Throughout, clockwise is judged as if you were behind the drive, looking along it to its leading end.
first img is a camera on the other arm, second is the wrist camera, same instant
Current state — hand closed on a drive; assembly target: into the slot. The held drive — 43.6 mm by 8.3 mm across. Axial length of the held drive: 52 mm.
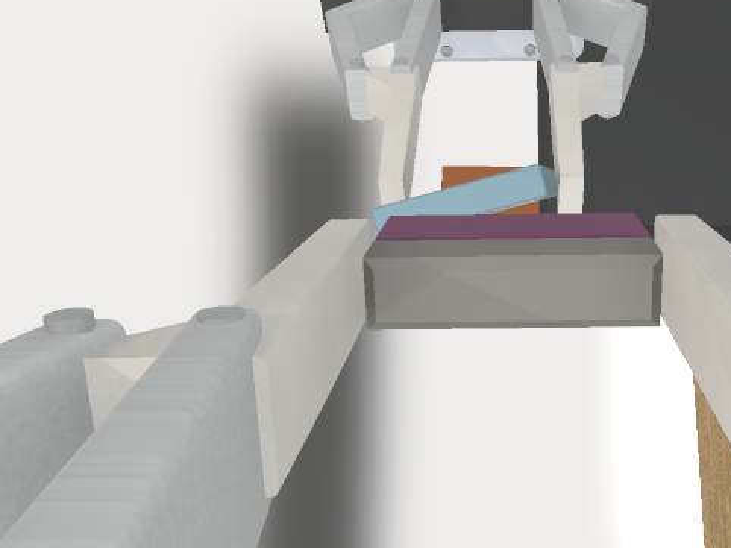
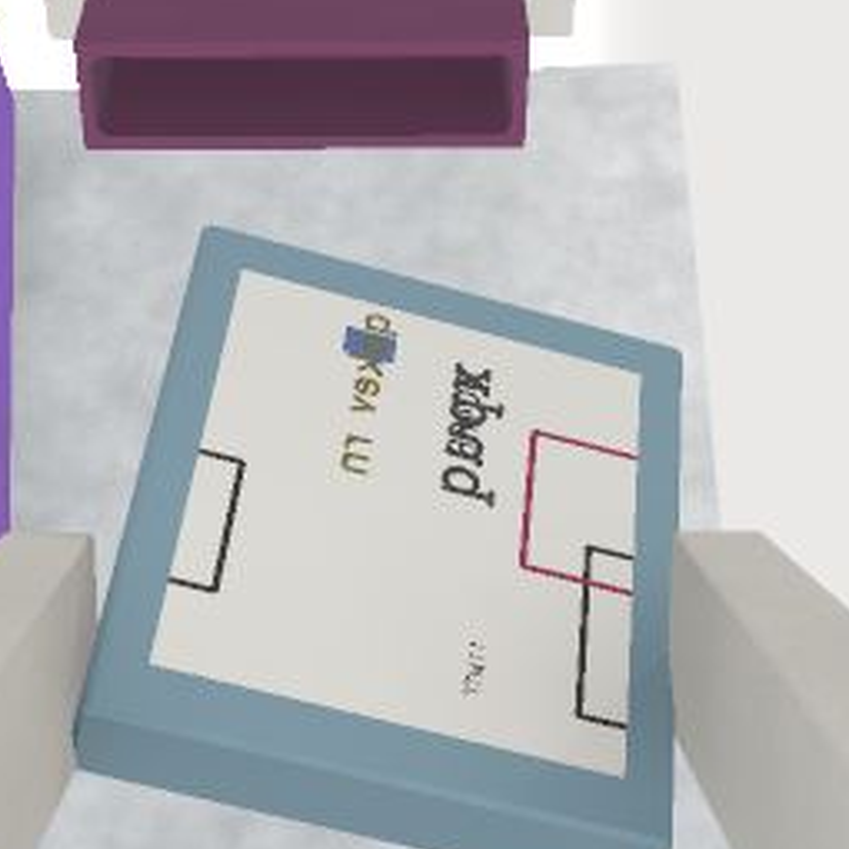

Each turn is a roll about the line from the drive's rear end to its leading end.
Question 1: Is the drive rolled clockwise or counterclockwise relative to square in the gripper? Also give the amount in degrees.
clockwise, 14 degrees
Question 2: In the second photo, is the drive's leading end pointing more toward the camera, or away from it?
away
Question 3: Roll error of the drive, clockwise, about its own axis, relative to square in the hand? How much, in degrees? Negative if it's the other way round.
+14
